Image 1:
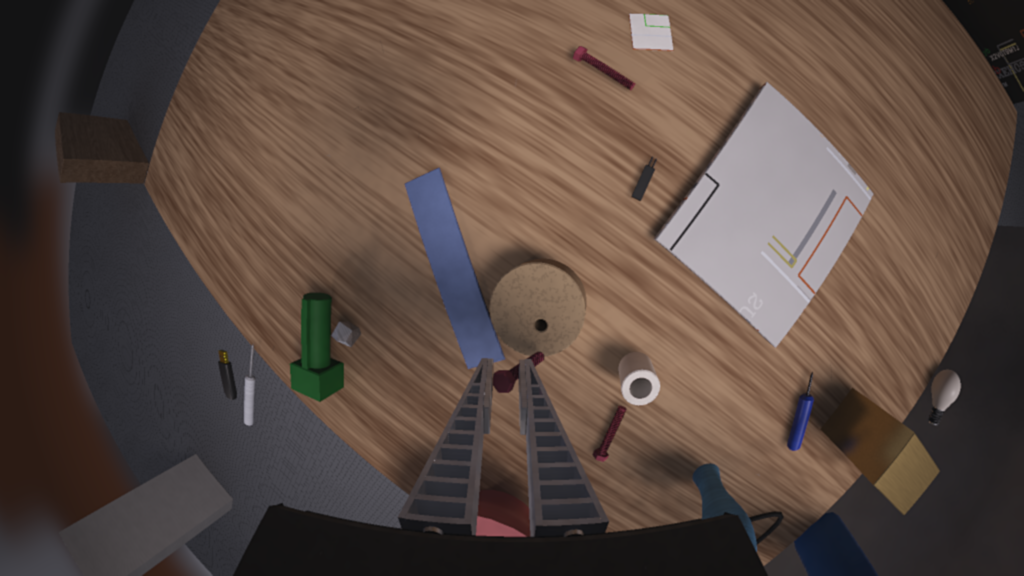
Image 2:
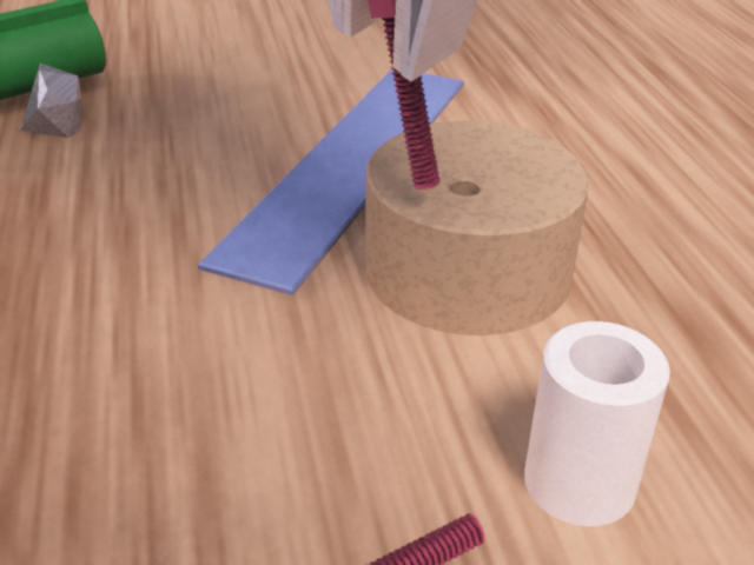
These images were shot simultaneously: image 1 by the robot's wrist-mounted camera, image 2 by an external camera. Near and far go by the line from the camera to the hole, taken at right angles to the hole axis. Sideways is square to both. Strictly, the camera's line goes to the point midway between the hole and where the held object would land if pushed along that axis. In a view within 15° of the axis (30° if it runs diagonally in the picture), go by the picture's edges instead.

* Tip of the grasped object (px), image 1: (539, 356)
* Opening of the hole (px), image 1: (540, 325)
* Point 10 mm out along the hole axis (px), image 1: (537, 330)
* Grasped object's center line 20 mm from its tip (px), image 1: (522, 368)
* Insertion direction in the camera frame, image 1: [0.20, -0.13, 0.97]
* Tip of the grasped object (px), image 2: (427, 184)
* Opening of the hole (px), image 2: (464, 186)
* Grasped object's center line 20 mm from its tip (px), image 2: (410, 92)
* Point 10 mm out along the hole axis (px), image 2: (468, 147)
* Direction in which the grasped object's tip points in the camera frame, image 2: [0.19, 0.88, 0.43]
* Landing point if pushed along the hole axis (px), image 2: (425, 213)
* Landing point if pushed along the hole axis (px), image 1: (541, 352)
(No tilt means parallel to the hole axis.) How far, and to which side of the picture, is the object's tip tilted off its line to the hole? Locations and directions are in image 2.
13° to the right
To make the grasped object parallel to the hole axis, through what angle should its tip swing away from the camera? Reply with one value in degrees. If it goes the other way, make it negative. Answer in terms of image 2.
+10
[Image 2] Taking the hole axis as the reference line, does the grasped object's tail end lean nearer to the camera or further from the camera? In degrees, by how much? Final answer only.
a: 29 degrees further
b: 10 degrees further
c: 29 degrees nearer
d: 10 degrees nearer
b
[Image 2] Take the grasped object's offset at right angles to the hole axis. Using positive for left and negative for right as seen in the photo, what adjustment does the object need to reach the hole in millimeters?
-8 mm
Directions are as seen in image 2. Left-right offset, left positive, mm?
8 mm
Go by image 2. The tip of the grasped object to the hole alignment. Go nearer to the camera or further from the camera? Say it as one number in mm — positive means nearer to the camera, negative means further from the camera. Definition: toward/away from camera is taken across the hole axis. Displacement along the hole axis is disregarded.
-12
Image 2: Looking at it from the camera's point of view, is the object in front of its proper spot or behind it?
front
